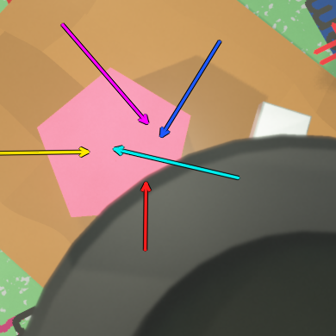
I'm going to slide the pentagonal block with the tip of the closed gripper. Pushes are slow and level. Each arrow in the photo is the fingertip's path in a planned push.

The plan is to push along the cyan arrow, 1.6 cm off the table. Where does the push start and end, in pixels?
From (238, 177) to (114, 149)

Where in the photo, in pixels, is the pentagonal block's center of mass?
(119, 149)

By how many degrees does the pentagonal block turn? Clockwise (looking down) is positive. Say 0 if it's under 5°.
0
